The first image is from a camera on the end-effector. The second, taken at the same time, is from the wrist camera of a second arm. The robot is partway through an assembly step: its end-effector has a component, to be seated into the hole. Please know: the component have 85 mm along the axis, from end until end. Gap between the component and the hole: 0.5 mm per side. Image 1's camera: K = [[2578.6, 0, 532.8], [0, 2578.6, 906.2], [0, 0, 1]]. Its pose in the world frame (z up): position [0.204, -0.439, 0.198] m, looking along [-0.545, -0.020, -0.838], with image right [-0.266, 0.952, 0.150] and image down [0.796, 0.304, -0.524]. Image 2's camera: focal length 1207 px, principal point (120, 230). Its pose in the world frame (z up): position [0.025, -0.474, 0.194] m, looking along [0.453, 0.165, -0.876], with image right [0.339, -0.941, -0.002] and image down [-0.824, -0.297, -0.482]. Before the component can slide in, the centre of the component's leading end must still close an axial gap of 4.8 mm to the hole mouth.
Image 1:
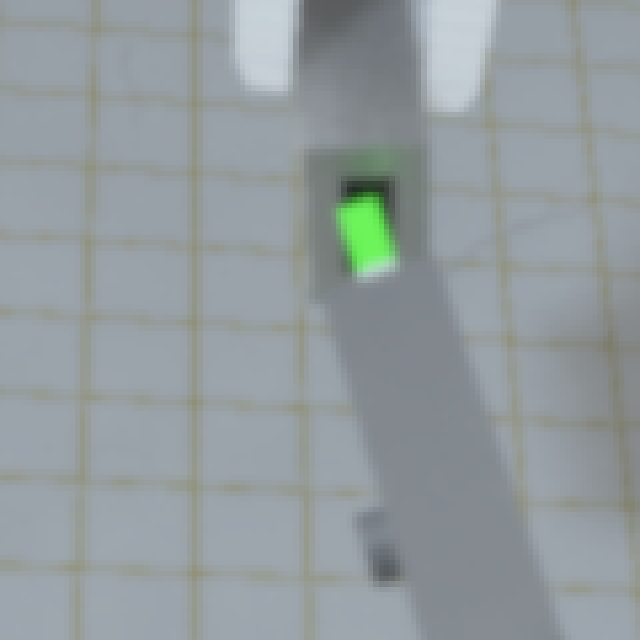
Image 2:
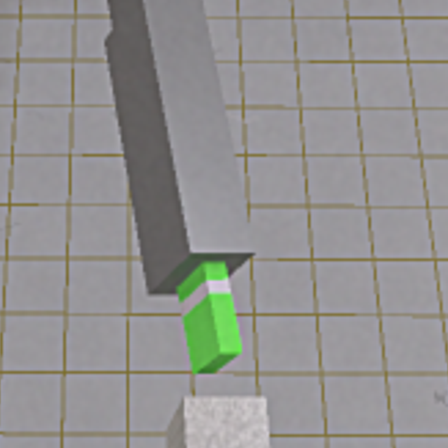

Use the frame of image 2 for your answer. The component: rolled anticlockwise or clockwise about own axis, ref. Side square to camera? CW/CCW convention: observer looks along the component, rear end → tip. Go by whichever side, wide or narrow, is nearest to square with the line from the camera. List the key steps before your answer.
Across its tip, its midline runs from (206, 364) to (228, 363)
Square to the camera, that would run from (205, 366) to (229, 361)
So it's rolled about 28° anticlockwise
Answer: Anticlockwise

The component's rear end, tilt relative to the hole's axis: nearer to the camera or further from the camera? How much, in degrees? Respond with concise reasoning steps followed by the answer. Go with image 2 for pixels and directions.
Tip at (217, 363)
30 mm back along its center line: (170, 119)
If it were straight, that would be at (200, 120)
The difference has a component of 4.3 px nearer to the camera
At about 4.16 px/mm, that's 4.3 / 4.16 = 1.0 mm
Its rear end leans asin(1.0 / 30) = 2° that way, so its tip points further from the camera
Answer: Nearer, 2 degrees

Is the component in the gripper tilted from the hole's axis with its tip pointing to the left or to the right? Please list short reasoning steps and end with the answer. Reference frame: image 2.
Tip at (217, 363)
30 mm back along its center line: (170, 119)
If it were straight, that would be at (200, 120)
The difference has a component of 29.9 px to the left
At about 8.53 px/mm, that's 29.9 / 8.53 = 3.5 mm
Its rear end leans asin(3.5 / 30) = 7° that way, so its tip points to the right
Answer: Right

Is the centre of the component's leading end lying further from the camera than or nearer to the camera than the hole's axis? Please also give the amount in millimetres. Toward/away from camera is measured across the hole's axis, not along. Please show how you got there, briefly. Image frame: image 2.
Image 2: tip at (217, 363), hole at (213, 414)
Image 1: tip at (370, 242), hole at (368, 227)
Let g be the gap along the axis, d the offset away from image 2's camera, and s the offset to the right in image 2
s ≈ 0.8 mm
In image 2 it looks 5.3 mm out along the axis: 0.96 g - 0.26 d = 5.3
In image 1 it looks 1.0 mm out along the axis: 0.63 g + 0.74 d - 0.21 s = 1.0
Solving: g = 4.8 mm, d = -2.5 mm
Answer: Nearer, 2.5 mm

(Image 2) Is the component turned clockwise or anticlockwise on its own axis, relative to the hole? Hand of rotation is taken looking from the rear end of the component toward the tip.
Anticlockwise

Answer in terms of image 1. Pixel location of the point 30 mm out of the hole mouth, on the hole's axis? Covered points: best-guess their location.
(406, 536)

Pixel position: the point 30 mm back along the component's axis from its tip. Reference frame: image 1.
(468, 554)

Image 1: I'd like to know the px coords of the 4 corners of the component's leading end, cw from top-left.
(337, 207), (373, 195), (401, 276), (366, 288)

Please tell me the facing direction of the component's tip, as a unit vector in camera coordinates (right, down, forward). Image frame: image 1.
[-0.24, -0.78, 0.57]

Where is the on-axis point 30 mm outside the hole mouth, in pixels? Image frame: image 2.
(197, 167)

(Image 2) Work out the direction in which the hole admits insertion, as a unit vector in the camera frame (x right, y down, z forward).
[0.03, 0.91, -0.41]

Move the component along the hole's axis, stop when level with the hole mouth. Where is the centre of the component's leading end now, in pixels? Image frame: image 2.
(220, 407)

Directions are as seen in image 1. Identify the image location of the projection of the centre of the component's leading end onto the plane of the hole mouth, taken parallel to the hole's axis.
(364, 196)

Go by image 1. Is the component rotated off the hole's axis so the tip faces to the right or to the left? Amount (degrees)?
Left, 7 degrees

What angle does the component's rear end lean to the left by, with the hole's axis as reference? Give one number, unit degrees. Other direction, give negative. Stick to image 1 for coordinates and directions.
-7
